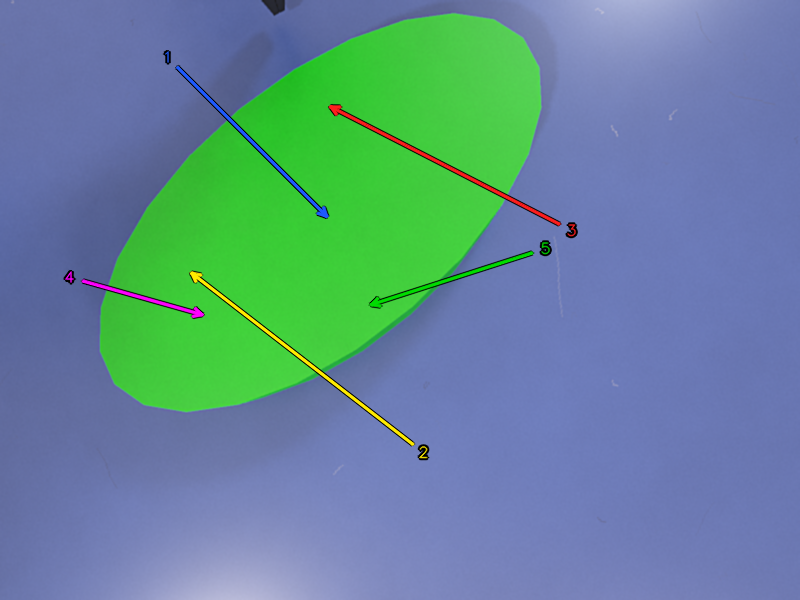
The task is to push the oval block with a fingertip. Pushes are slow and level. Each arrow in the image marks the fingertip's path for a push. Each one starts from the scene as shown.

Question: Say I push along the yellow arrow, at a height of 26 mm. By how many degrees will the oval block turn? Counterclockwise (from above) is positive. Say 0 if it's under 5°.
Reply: -32

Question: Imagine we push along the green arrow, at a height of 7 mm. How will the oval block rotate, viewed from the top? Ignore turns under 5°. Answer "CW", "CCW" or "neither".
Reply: CW

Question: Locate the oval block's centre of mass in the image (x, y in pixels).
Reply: [330, 217]
